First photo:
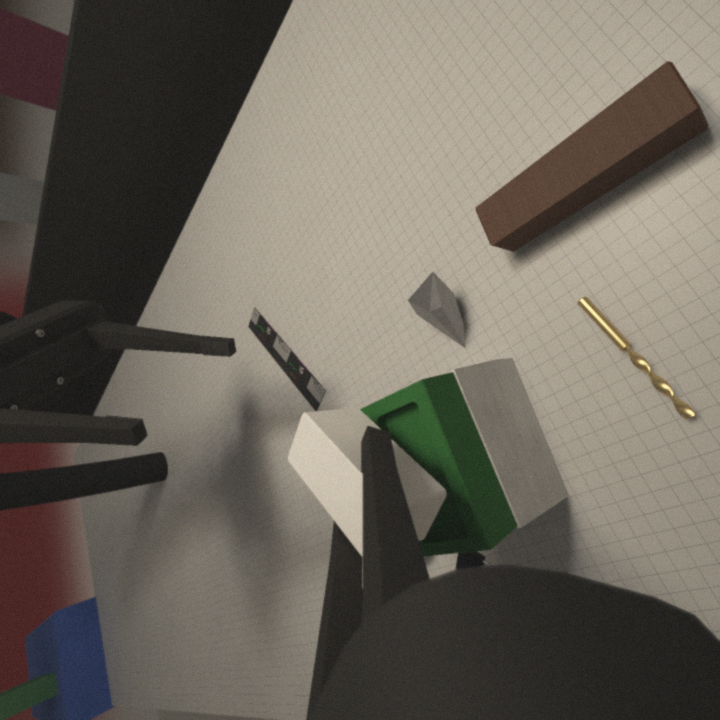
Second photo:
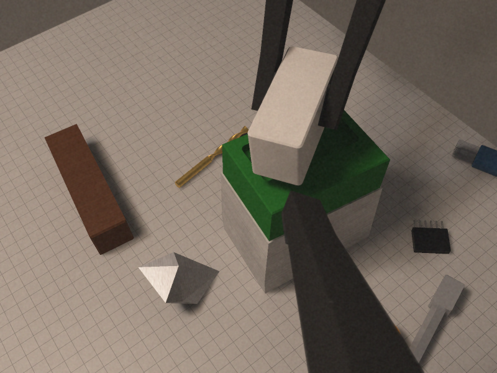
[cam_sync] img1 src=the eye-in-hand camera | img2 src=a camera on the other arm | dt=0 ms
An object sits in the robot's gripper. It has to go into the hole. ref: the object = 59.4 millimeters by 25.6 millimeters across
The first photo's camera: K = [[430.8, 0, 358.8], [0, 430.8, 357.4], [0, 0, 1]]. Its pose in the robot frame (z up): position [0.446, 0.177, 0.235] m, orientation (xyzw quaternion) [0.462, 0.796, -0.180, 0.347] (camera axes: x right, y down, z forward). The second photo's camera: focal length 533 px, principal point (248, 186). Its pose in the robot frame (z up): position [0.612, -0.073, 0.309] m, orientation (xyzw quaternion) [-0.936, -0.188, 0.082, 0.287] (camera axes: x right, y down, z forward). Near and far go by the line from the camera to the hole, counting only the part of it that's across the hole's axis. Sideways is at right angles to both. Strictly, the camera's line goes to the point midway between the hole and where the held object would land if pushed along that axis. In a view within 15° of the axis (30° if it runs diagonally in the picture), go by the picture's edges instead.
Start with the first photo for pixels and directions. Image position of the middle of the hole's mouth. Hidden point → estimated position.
(419, 473)

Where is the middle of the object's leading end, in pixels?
(387, 468)

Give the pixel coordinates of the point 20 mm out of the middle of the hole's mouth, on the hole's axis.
(390, 487)

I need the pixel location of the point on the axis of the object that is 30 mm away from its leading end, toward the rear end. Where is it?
(333, 481)

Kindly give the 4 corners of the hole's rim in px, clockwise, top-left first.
(375, 417), (415, 400), (470, 537), (422, 543)

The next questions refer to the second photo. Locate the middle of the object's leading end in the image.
(295, 134)

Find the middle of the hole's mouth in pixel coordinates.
(301, 143)

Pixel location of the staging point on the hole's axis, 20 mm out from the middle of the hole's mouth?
(305, 117)

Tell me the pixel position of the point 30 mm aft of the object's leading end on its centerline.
(294, 94)

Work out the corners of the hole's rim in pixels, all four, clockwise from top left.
(239, 147), (332, 108), (361, 139), (265, 182)

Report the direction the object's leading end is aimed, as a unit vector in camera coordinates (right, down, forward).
[0.08, 0.54, 0.84]

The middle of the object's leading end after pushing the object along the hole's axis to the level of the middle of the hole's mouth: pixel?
(293, 152)

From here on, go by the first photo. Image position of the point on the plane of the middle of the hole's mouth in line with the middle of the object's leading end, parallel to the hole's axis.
(407, 459)

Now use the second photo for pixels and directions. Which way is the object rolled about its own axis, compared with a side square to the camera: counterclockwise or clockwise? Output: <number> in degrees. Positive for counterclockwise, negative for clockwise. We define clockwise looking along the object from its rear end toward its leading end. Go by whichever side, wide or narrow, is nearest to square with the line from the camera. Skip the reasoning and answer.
-19.2

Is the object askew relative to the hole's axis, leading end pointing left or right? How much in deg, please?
right, 5.3°

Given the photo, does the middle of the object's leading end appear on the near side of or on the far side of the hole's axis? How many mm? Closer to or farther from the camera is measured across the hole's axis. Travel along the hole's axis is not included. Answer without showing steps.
near side, 7.2 mm

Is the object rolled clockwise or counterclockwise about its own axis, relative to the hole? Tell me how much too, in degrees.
counterclockwise, 39.1°

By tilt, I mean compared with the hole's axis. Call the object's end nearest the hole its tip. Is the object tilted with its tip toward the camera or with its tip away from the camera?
It's tilted 4.7° with its tip away from the camera.

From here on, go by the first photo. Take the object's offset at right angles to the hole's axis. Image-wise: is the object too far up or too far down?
Too far up

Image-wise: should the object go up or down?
Down
